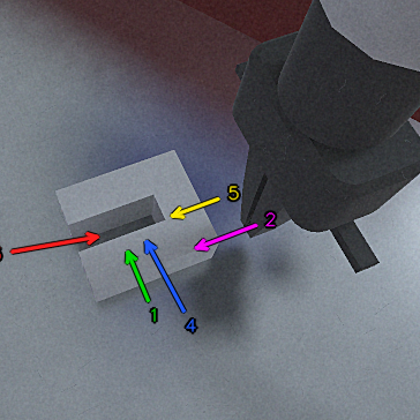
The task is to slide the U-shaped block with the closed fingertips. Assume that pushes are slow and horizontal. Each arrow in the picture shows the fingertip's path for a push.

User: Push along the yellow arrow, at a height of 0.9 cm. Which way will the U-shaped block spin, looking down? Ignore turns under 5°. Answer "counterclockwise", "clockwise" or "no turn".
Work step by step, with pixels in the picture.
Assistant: The push goes from (218, 199) to (172, 215).
In the picture, it goes mostly left.
The center of mass is at (139, 223). Projected to the push's height, it's at (139, 228).
The push's line passes through the center of mass.
Pushing left, through the center of mass, slides it with almost no turn.
Answer: no turn
